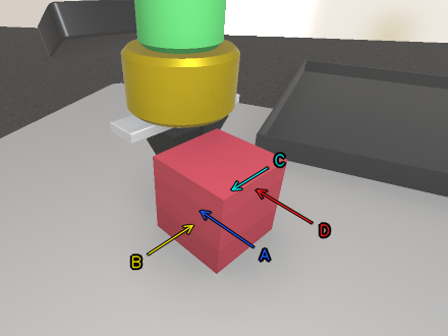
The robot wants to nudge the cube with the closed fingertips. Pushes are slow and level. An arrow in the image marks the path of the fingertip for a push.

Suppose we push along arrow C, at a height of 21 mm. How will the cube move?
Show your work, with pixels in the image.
The push goes from (267, 168) to (232, 189).
In the image, it goes mostly left.
The center of mass is at (216, 195).
The push's line passes through the center of mass.
Pushing left, through the center of mass, slides it with almost no turn.
Answer: It slides along with almost no turn.
